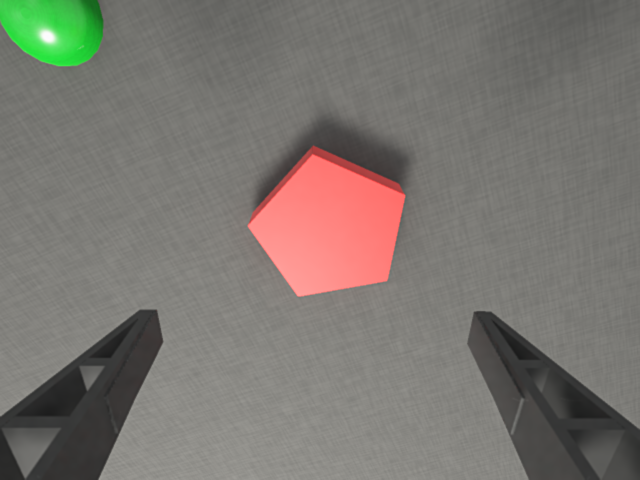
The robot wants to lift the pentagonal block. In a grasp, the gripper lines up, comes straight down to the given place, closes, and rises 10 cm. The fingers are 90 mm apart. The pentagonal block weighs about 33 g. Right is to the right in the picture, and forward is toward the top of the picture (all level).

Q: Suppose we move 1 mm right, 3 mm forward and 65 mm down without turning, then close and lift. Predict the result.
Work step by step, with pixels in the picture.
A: Open fingertips: (212, 224) and (423, 225)
Their height above the table: 5 mm
Way in: clear.
The fingers overlap it by 9 mm from their tips.
Width at the pads: 60 mm
Once gripped, the pads press on it head-on.
Weight: about 33 g
Center of mass: (329, 226), 3 mm horizontally from the middle of where it's gripped
The pads can hold that.
Answer: It's held firmly, and lifts cleanly.

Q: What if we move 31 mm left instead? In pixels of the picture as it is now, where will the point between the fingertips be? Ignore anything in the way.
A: (209, 327)

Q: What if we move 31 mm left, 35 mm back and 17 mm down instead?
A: (232, 373)
